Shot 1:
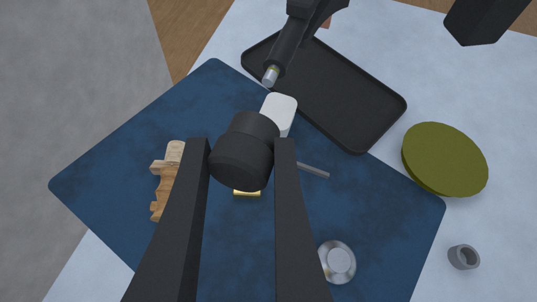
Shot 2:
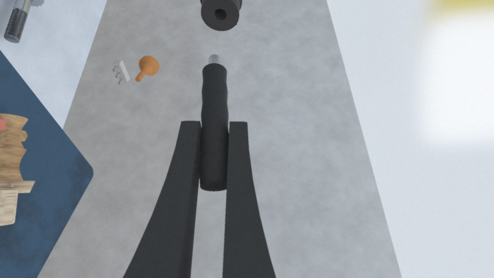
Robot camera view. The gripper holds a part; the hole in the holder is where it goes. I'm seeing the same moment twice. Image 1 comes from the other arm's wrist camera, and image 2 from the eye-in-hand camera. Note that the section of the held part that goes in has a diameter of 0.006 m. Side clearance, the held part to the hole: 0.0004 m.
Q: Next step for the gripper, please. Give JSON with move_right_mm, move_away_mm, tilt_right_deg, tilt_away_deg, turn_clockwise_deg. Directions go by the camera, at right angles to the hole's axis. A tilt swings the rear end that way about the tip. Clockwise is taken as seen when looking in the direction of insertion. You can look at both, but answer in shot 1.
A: {"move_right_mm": 3.4, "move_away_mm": -2.8, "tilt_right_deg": -2, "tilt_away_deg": 5, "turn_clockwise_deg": 0}
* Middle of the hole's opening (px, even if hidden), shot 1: [256, 128]
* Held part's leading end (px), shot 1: [267, 83]
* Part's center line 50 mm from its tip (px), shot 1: [299, 19]
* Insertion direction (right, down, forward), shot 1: [-0.30, 0.80, -0.52]
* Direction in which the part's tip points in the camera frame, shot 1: [-0.35, 0.82, -0.45]
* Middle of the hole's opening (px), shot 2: [220, 14]
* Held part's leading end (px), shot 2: [214, 58]
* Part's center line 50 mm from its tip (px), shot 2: [215, 146]
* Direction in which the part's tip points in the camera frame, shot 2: [-0.07, -0.86, 0.51]
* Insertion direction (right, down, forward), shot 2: [0.00, -0.89, 0.46]
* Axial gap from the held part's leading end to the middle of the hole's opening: 2.79 cm
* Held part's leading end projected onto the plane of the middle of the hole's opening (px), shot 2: [217, 21]
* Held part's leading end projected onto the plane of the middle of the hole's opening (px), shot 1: [246, 128]

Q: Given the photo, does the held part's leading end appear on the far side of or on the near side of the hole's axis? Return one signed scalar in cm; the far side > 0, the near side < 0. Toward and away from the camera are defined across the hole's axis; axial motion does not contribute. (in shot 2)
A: 0.43

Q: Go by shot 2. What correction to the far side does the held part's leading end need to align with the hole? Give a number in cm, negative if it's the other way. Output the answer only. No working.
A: -0.43
